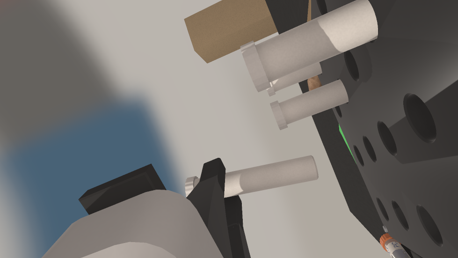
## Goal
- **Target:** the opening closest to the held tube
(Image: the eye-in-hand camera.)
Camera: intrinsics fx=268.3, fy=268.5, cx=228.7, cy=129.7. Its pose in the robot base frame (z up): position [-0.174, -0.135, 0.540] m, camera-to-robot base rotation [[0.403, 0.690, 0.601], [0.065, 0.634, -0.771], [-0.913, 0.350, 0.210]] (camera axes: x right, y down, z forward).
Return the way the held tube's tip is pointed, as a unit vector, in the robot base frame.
[0.15, 0.03, -0.99]
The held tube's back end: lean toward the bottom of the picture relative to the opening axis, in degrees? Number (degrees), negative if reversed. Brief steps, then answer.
Tip at (315, 167)
50 mm back along its center line: (242, 181)
If it were straight, that would be at (245, 189)
The difference has a component of 8.7 px toward the top of the picture
At about 1.46 px/mm, that's 8.7 / 1.46 = 6.0 mm
Its back end leans asin(6.0 / 50) = 7° that way, so its tip points toward the bottom of the picture
So: -7
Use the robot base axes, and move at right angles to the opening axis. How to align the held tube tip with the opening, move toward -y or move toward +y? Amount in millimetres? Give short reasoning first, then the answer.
Move toward the bottom of the picture ≈ -0.3 mm, along [0.63, 0.78, 0.00]
Move away from the viewer ≈ 1.1 mm, along [0.78, -0.63, 0.00]
y: -0.3 × 0.78 + 1.1 × -0.63 = -0.9 mm
So: -y, 0.9 mm
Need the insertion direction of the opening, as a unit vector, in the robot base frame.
[0.00, 0.00, -1.00]
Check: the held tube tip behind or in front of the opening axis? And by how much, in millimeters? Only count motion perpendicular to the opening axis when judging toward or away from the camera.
Unclear from this view: somewhere between 10.0 mm in front and 2.0 mm behind. A closer look or another angle would help.
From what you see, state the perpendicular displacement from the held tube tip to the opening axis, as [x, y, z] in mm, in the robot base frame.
[0.7, -0.9, 0.0]
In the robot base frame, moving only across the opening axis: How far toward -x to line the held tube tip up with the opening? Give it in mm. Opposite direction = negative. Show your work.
Move toward the bottom of the picture ≈ -0.3 mm, along [0.63, 0.78, 0.00]
Move away from the viewer ≈ 1.1 mm, along [0.78, -0.63, 0.00]
x: -0.3 × 0.63 + 1.1 × 0.78 = 0.7 mm
So: -0.7
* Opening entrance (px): (369, 148)
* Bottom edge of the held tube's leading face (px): (318, 178)
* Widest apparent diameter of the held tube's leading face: 23 px
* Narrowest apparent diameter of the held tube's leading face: 3 px
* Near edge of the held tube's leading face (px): (316, 166)
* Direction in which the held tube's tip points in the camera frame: [0.96, -0.22, -0.14]
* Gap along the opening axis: 35.7 mm
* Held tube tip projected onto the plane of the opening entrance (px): (369, 149)
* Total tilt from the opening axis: 9°
